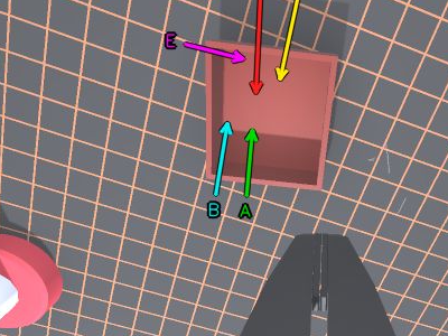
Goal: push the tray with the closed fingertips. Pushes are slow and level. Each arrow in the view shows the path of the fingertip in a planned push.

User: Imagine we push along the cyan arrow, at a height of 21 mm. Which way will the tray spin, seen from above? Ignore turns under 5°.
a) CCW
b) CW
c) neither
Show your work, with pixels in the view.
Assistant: The push goes from (215, 194) to (227, 123).
In the view, it goes mostly up.
The center of mass is at (272, 114). Projected to the push's height, it's at (269, 118).
The push's line passes left of the center of mass.
Pushing up, left of the center of mass, turns it clockwise.
Answer: b
